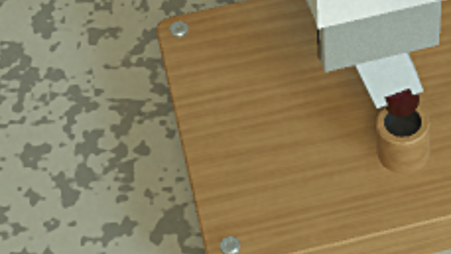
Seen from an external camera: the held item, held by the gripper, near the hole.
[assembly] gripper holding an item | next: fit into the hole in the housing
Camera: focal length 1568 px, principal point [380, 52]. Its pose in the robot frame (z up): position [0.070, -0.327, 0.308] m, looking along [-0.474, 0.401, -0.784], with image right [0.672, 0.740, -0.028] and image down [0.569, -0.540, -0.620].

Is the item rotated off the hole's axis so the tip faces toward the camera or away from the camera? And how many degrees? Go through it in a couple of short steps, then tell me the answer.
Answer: Tip at [402, 102]
10 mm back along its center line: [391, 78]
If it were straight, that would be at [401, 74]
The difference has a component of 3.2 px toward the camera
At about 3.72 px/mm, that's 3.2 / 3.72 = 0.9 mm
Its top leans asin(0.9 / 10) = 5° that way, so its tip points away from the camera
Answer: 5° away

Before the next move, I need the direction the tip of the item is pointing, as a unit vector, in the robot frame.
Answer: [0.08, 0.22, -0.97]

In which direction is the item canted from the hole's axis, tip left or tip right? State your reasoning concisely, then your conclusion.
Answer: Tip at [402, 102]
10 mm back along its center line: [391, 78]
If it were straight, that would be at [401, 74]
The difference has a component of 10.3 px left
At about 4.69 px/mm, that's 10.3 / 4.69 = 2.2 mm
Its top leans asin(2.2 / 10) = 13° that way, so its tip points right
Answer: right

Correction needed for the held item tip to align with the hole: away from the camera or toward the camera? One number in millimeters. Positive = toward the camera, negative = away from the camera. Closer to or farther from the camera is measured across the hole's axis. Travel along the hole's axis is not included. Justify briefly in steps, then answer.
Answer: Tip at [402, 102], hole at [402, 121]
Gap along the axis ≈ 7.3 mm
Pushed straight in, it lands at [403, 121]
Its miss has a component of 0.1 px toward the camera
Scale that way ≈ 3.66 px/mm
Offset = 0.1 / 3.66 = 0.0 mm
Answer: 0.0
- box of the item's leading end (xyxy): [385, 87, 419, 118]
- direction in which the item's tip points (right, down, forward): [0.25, 0.53, 0.81]
